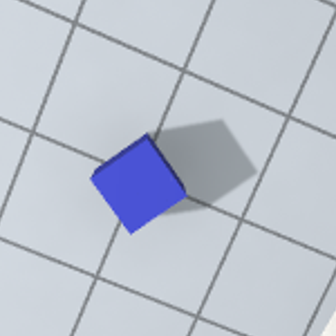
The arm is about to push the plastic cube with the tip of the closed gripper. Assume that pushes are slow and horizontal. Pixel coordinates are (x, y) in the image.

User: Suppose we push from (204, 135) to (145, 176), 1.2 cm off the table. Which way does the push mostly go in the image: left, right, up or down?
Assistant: left

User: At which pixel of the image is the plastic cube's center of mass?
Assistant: (139, 181)

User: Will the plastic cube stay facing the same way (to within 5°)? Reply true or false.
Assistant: true
